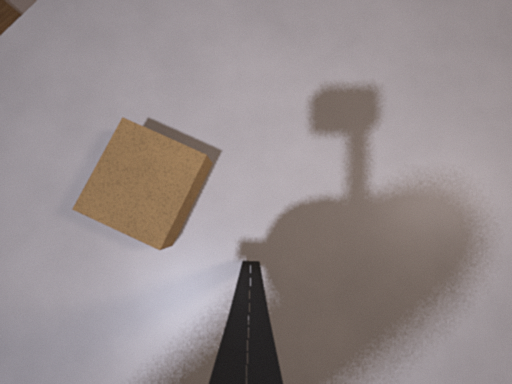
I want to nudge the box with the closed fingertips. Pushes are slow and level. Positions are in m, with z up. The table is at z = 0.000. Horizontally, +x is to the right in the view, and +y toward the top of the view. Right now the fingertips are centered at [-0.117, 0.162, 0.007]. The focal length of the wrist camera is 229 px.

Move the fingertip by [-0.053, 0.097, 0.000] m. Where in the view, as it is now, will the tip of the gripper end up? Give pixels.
[182, 135]

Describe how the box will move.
It slides, and turns counterclockwise by about 35° (seen from above).

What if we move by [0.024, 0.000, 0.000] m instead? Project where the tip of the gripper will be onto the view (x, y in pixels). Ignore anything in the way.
[284, 263]

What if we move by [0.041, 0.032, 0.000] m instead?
[305, 219]
